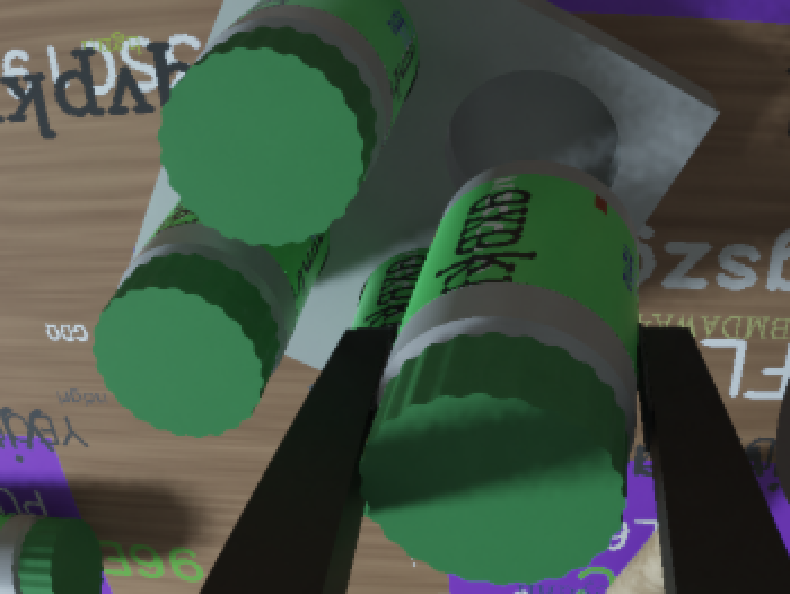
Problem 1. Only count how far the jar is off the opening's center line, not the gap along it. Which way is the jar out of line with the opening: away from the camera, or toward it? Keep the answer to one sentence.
It is out of line away from the camera.
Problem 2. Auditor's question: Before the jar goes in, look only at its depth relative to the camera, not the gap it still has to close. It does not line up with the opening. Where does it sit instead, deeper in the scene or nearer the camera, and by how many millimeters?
Deeper in the scene, 3 mm
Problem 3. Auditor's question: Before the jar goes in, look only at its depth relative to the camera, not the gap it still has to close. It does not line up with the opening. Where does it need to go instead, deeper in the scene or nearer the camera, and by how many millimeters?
Nearer the camera, 3 mm
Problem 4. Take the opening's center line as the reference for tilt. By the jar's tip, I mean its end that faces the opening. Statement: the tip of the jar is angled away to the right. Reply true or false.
true
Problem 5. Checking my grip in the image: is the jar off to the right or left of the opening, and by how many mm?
Right, 2 mm
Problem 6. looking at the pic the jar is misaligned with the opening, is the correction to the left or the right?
to the left
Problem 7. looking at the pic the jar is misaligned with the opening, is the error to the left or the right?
to the right
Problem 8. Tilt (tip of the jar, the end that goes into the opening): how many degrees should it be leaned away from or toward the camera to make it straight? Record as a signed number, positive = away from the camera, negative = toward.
2°
